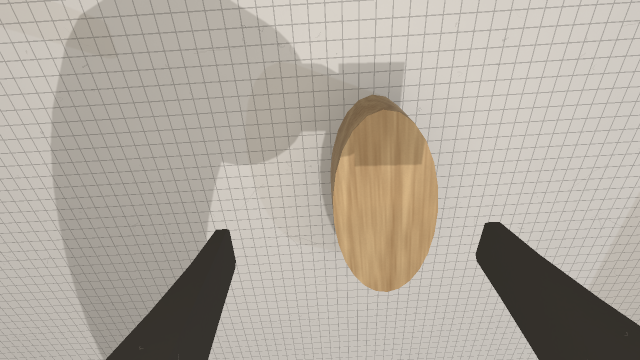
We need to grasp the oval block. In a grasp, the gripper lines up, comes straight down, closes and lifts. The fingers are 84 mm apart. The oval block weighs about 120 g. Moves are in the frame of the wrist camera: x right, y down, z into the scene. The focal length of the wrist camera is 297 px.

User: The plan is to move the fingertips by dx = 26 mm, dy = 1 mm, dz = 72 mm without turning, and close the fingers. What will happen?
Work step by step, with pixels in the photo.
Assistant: Open fingertips: (313, 220) and (457, 216)
Their height above the table: 35 mm
Way in: clear.
Between the pads: nothing. They close 3 mm short of it.
Answer: The fingers miss it, and close on air.

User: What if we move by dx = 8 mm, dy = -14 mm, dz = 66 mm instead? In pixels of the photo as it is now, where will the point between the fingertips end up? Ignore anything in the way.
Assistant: (356, 193)

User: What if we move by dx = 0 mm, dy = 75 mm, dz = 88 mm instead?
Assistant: (339, 330)
